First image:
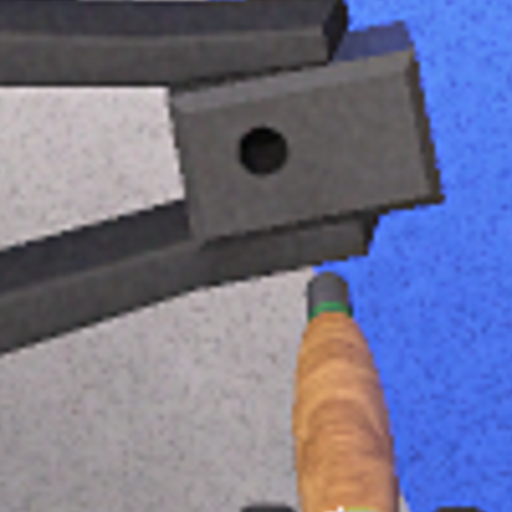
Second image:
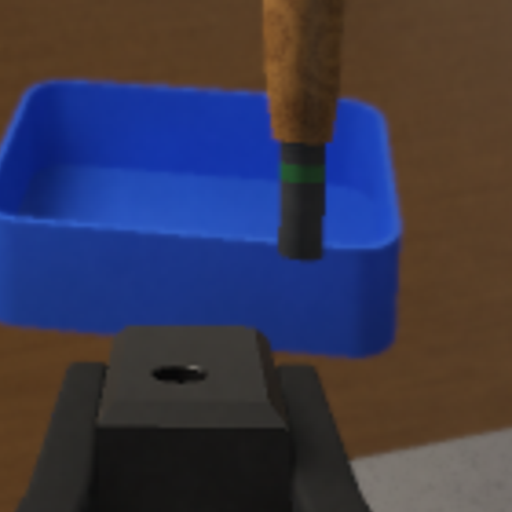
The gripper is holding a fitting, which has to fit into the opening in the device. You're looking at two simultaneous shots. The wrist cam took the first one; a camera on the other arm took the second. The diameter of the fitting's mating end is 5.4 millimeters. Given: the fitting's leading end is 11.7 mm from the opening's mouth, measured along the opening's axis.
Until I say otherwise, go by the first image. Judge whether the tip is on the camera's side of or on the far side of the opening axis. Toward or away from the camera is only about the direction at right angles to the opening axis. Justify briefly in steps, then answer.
The first image: tip at (327, 292), opening at (263, 152)
The second image: tip at (301, 255), opening at (179, 373)
Let g be the gap along the axis, d the offset away from the first image's camera, and s the offset to the right in the first image
s ≈ 6.9 mm
In the first image it looks 16.4 mm out along the axis: 0.29 g + 0.95 d - 0.05 s = 16.4
In the second image it looks 12.6 mm out along the axis: 0.96 g - 0.04 d + 0.27 s = 12.6
Solving: g = 11.8 mm, d = 14.0 mm
So: Far side

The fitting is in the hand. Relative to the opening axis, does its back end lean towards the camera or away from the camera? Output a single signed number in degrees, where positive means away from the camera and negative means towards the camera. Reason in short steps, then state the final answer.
If it were straight, the fitting would be seen about 21° from end-on
It's seen about 24° from end-on
Its back end leans 24 - 21 = 3° away from the camera, so its tip points towards the camera
So: 3

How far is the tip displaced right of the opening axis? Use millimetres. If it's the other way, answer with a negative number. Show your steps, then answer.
Tip at (327, 292), opening at (263, 152)
Gap along the axis ≈ 11.7 mm
Pushed straight in, it lands at (323, 257)
Its miss has a component of 53.8 px right
Scale that way ≈ 7.77 px/mm
Offset = 53.8 / 7.77 = 6.9 mm
So: 6.9

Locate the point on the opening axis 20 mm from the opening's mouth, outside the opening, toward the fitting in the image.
(263, 205)

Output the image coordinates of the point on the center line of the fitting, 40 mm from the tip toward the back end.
(346, 465)

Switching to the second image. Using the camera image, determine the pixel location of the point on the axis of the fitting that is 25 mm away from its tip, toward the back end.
(303, 40)

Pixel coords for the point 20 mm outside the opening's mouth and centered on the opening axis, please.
(177, 189)

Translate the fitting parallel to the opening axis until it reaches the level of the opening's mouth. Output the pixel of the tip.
(304, 361)
